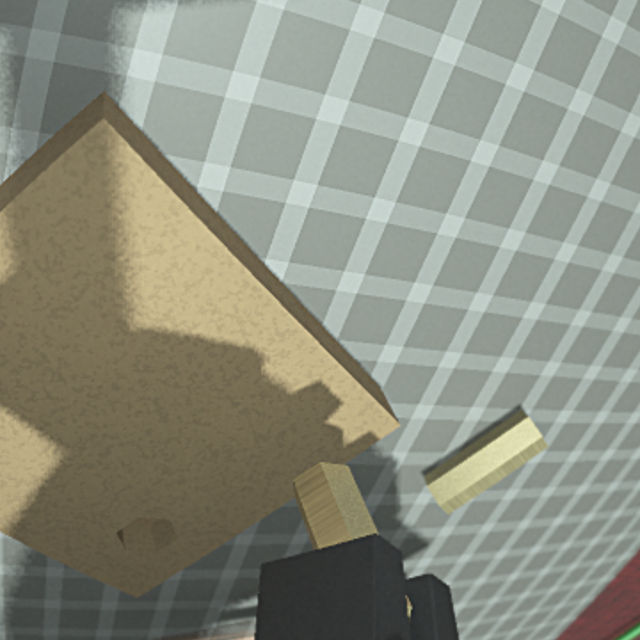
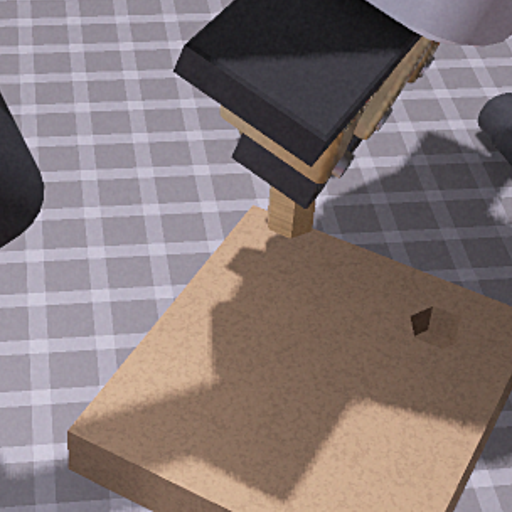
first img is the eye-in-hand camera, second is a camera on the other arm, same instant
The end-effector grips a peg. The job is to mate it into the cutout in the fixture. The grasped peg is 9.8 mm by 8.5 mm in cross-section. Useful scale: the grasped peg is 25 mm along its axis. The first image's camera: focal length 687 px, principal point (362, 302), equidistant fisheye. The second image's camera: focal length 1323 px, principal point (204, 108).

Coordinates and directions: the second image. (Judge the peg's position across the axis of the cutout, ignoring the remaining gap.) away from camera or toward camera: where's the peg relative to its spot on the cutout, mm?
away from camera, 11.6 mm
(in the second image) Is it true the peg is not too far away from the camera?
No
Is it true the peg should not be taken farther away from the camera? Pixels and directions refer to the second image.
Yes
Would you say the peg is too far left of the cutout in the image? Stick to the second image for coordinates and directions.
Yes
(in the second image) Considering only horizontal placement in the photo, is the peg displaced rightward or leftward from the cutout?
It's displaced leftward.
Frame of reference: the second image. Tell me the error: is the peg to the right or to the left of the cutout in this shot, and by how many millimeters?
To the left, 31.1 millimeters
